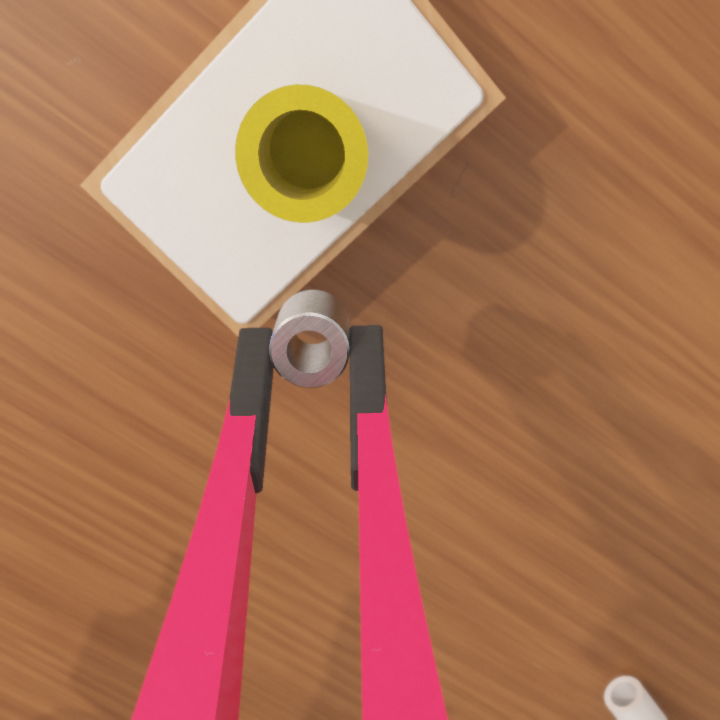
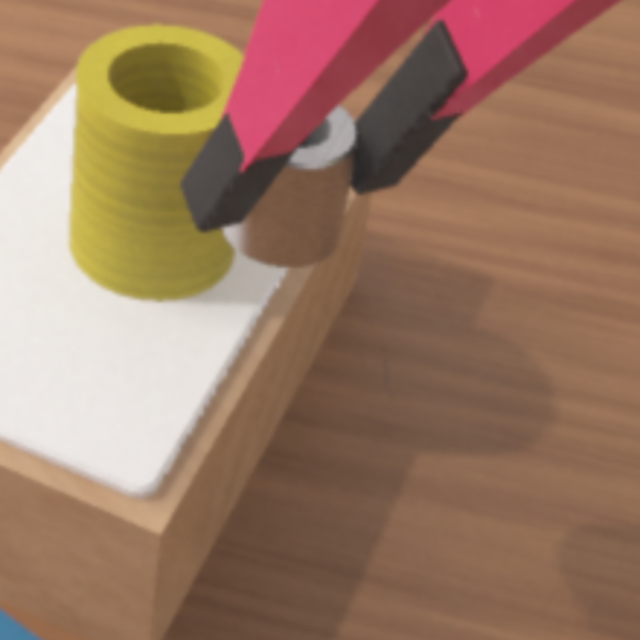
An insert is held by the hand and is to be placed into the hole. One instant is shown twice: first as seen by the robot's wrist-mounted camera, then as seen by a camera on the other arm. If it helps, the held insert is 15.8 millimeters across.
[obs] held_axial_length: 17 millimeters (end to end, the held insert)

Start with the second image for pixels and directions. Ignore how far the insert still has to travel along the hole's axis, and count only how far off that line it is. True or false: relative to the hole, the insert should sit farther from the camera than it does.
True

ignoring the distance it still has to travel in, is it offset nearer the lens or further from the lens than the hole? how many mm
nearer the lens, 30 mm

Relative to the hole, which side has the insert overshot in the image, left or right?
Right

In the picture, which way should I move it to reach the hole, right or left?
left
